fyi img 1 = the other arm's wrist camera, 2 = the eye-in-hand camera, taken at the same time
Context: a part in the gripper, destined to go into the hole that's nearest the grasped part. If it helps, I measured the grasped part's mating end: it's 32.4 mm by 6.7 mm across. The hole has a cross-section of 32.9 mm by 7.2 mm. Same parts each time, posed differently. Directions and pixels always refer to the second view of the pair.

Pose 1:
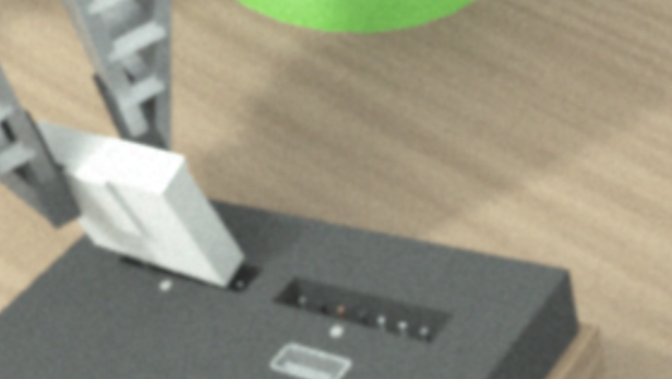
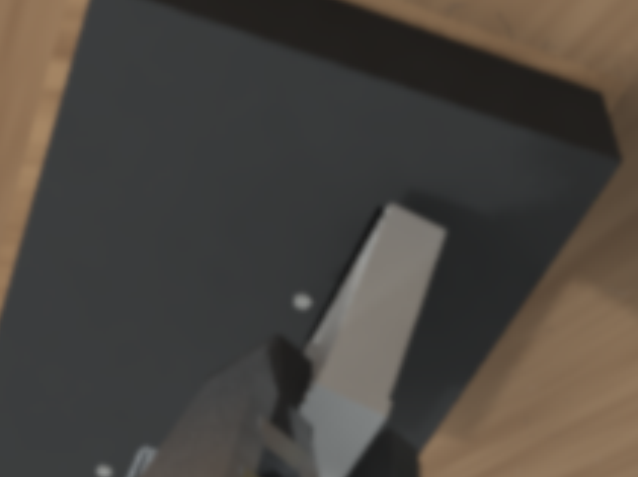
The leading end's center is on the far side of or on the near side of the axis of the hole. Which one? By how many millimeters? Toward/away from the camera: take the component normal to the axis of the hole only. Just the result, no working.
3.6 mm to the near side
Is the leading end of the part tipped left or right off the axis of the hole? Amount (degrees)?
16 degrees right
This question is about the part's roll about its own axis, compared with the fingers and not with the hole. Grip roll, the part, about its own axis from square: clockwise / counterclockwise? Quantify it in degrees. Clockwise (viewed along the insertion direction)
30 degrees counterclockwise

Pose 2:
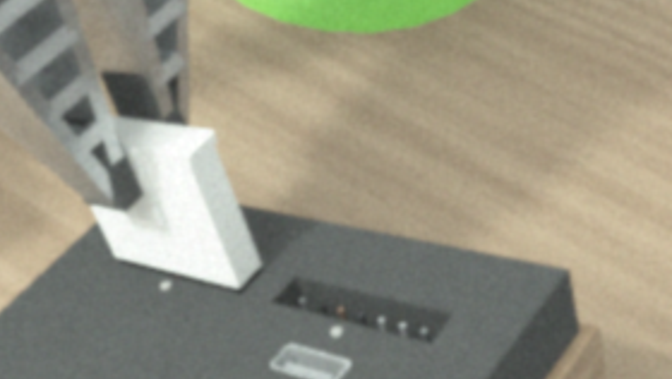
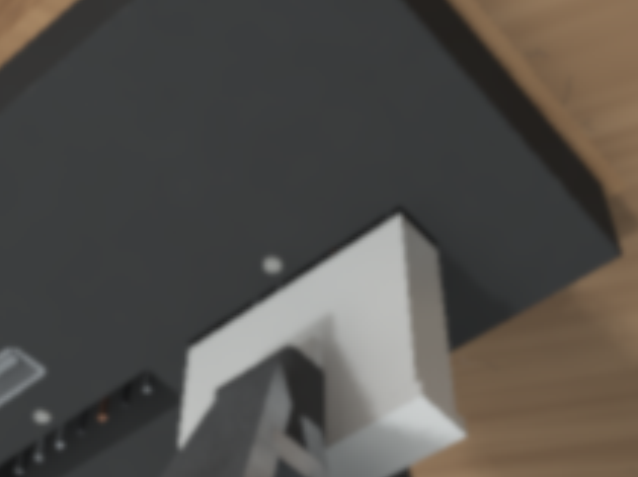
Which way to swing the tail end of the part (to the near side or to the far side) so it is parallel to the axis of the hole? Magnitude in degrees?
0 degrees
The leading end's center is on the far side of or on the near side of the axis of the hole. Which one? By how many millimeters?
0.0 mm
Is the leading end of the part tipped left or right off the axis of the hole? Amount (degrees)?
0 degrees
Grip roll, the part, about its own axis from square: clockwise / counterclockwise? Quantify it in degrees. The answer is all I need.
0 degrees
